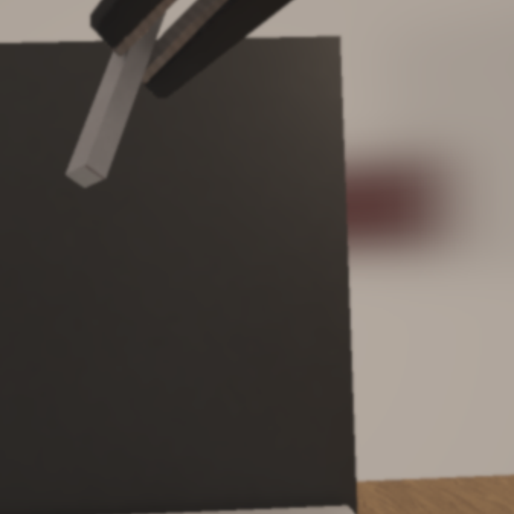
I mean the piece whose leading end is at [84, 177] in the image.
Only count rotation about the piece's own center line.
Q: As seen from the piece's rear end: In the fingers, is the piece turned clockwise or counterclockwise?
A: Clockwise
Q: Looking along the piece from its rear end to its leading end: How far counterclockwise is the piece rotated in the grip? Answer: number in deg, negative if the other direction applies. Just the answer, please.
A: -10
